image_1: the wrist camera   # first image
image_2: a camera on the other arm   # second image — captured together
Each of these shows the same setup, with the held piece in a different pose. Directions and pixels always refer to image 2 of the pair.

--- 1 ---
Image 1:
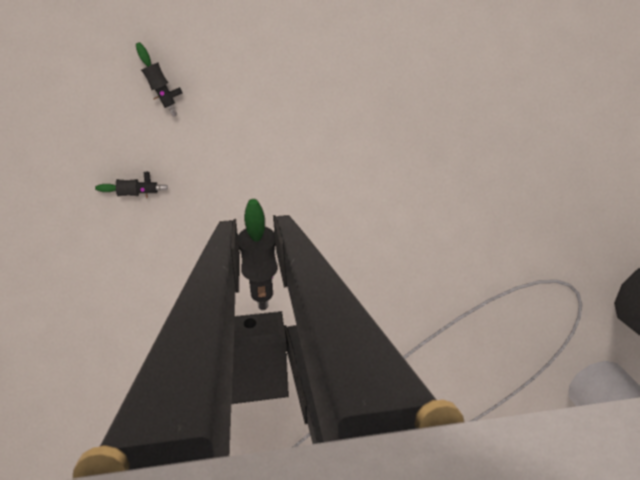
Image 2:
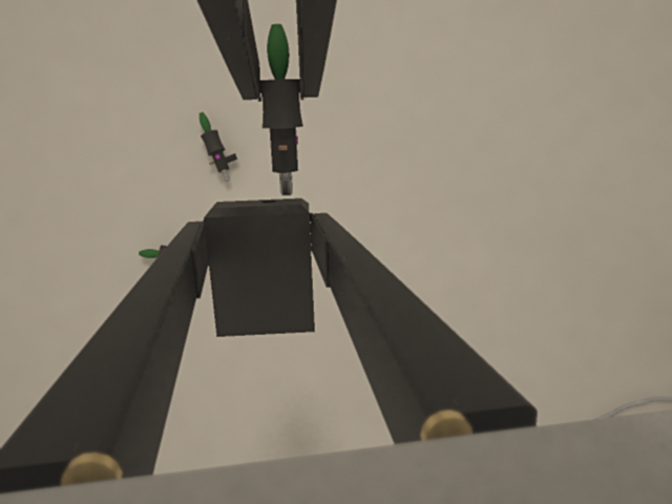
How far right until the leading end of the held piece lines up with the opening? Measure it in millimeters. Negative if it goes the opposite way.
-5.8
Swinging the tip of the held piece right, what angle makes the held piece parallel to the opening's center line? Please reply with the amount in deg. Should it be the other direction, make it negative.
0
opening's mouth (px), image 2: (268, 201)
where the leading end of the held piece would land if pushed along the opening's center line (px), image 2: (286, 196)
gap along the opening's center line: 0.6 mm

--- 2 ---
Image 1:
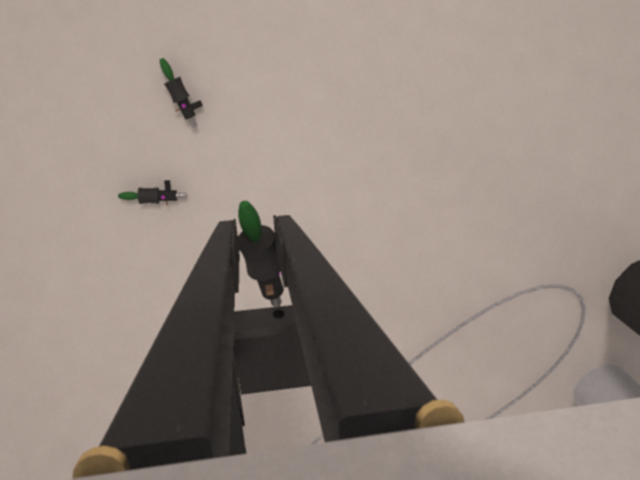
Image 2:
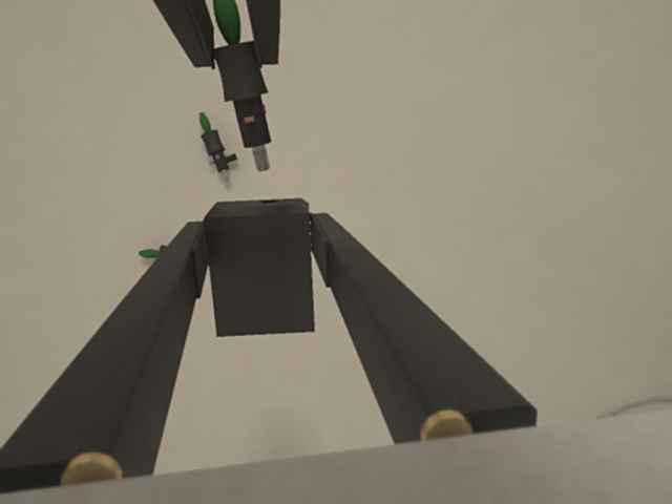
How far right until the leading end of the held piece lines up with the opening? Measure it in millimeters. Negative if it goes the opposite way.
+0.8
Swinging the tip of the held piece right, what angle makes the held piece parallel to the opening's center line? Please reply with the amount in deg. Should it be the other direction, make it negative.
-9
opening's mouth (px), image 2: (268, 201)
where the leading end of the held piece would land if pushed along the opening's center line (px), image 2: (266, 204)
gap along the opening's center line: 10.5 mm

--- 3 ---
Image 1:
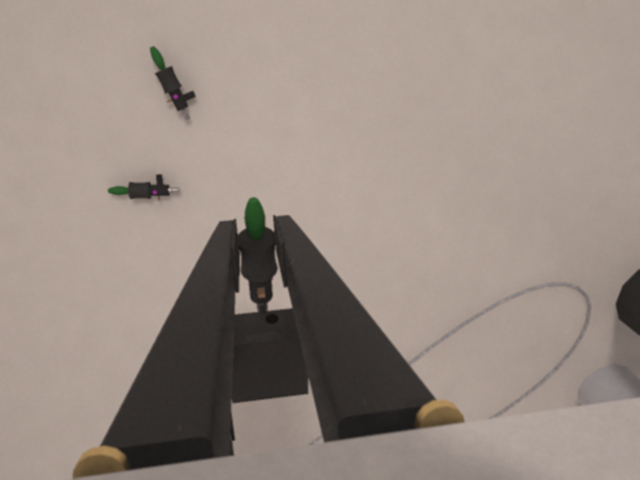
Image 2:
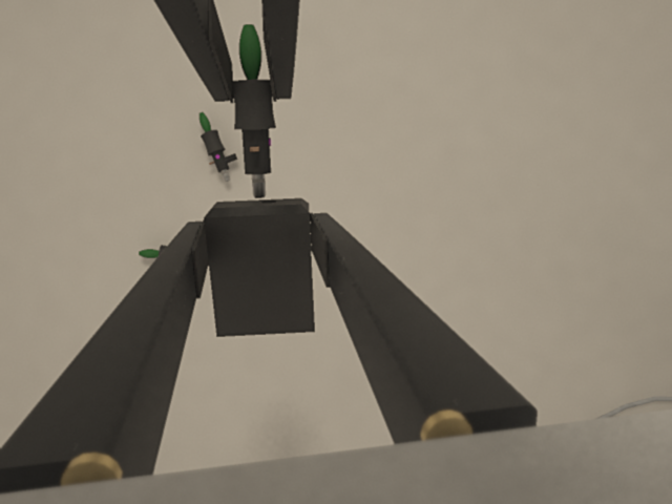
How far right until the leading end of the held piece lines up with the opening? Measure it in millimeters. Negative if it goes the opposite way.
+2.8
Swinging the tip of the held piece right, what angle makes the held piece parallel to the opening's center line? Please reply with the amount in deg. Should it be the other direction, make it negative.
+1
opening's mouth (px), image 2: (268, 201)
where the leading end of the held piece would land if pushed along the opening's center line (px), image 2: (259, 199)
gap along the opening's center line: 0.6 mm

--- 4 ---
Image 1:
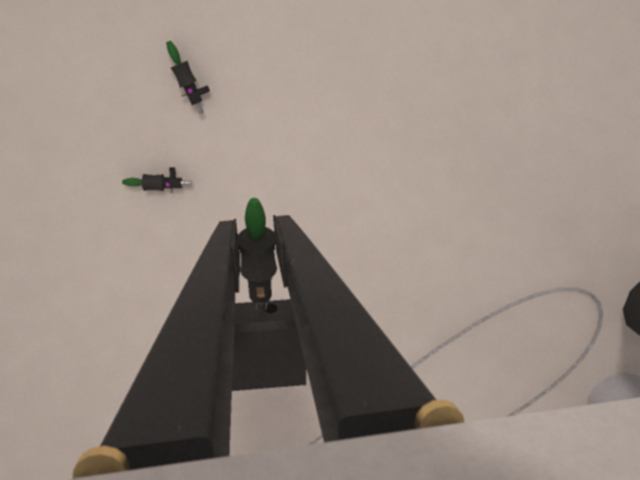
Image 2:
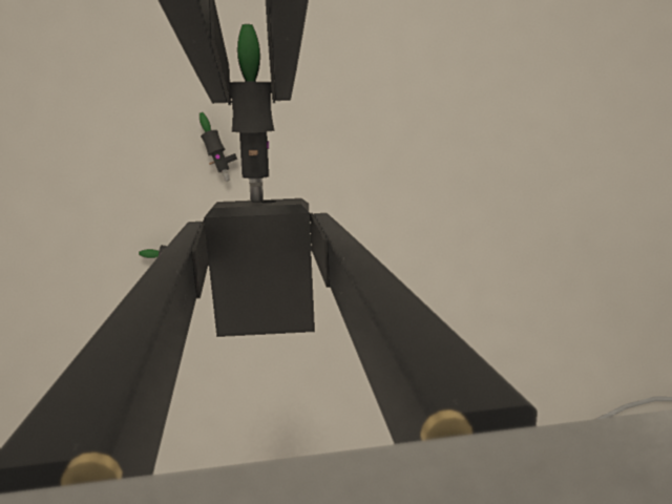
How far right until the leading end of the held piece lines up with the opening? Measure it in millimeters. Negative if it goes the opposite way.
+3.7
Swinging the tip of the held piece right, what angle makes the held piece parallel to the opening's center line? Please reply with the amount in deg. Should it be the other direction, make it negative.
+1
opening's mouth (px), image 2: (268, 201)
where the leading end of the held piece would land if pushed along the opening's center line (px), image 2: (257, 202)
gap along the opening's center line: 0.2 mm

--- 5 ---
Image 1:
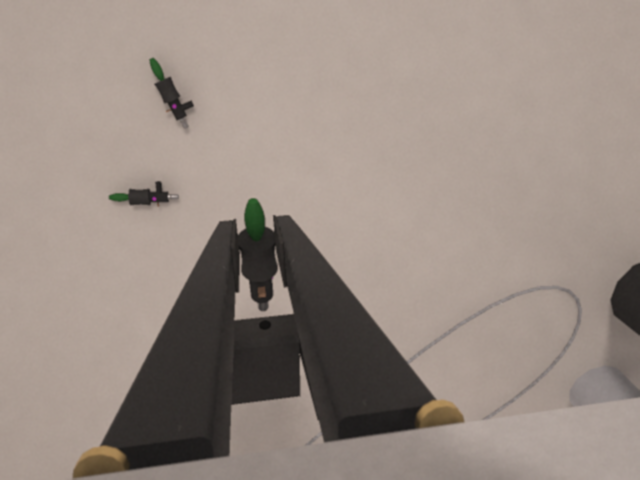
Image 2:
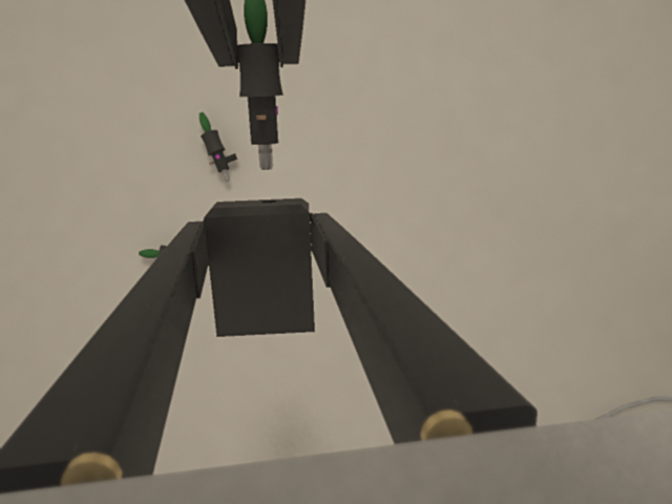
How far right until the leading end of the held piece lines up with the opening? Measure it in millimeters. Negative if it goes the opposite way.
0.0
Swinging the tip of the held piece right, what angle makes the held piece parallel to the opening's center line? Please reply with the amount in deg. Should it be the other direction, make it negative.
0
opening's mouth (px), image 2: (268, 201)
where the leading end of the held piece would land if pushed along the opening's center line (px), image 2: (268, 201)
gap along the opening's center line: 10.2 mm

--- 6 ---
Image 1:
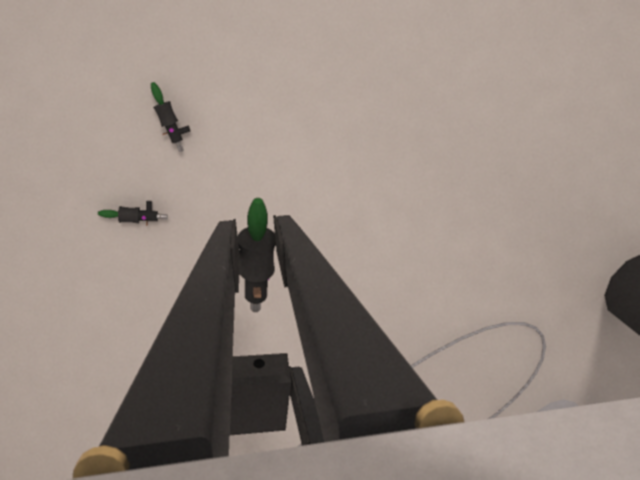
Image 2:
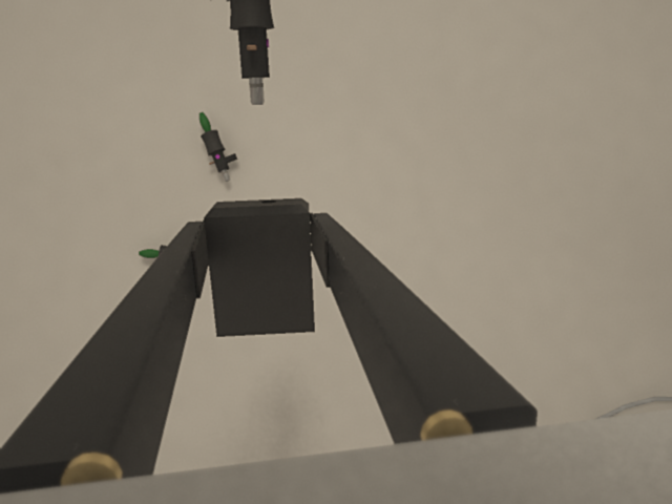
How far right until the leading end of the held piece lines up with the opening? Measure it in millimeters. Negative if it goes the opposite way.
+1.3
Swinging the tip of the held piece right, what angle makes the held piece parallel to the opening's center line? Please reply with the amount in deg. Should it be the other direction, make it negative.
0
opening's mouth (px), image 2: (268, 201)
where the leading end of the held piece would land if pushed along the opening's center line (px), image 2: (264, 199)
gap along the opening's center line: 29.4 mm
